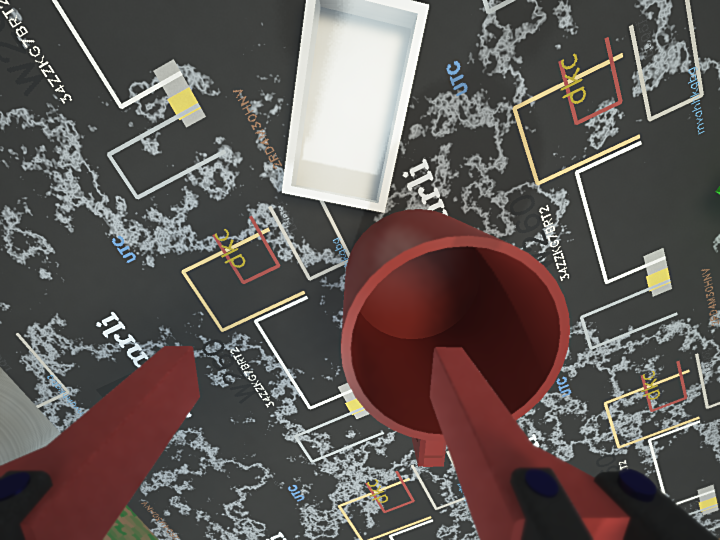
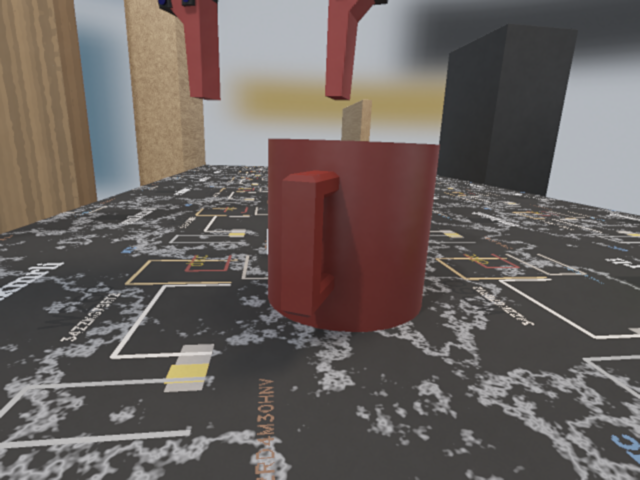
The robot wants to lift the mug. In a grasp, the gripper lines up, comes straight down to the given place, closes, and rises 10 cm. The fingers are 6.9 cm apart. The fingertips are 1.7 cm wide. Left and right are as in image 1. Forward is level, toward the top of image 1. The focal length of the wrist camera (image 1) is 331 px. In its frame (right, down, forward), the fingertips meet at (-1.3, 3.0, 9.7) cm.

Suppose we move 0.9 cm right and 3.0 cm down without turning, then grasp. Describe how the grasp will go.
It's held firmly, and lifts cleanly.
